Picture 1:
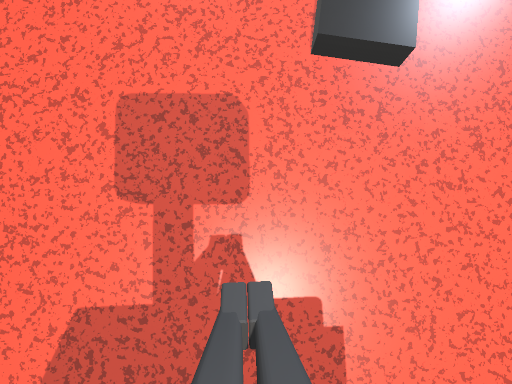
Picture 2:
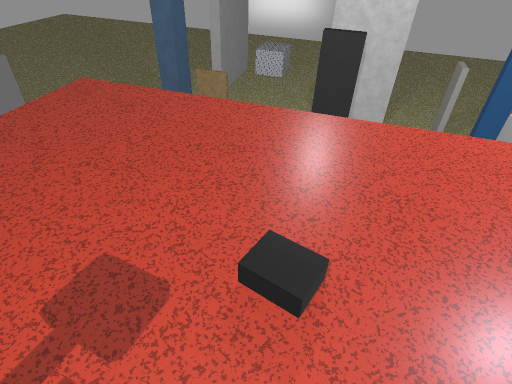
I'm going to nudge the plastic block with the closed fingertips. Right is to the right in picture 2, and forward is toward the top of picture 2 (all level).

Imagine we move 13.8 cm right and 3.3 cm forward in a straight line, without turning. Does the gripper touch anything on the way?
No.
